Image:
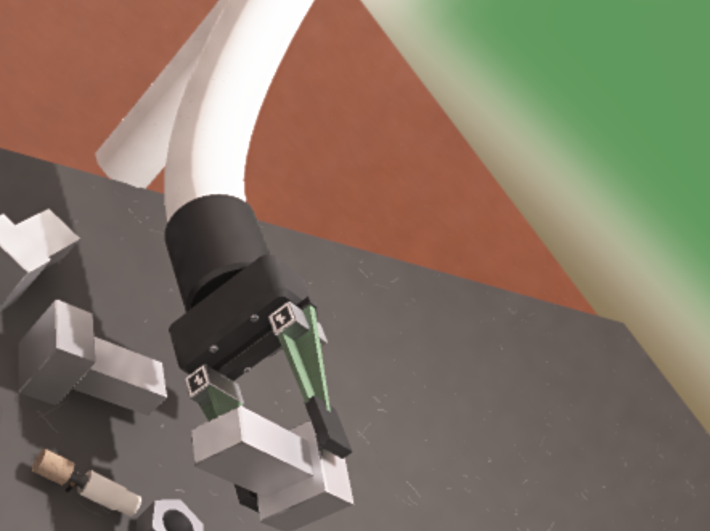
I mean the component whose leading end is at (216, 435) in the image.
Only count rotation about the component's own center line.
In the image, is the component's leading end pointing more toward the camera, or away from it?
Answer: toward
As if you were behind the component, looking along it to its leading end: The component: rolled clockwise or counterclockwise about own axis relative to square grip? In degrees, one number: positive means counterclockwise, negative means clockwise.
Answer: +11.6
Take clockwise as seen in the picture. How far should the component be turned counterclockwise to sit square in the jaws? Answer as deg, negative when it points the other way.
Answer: +11.6
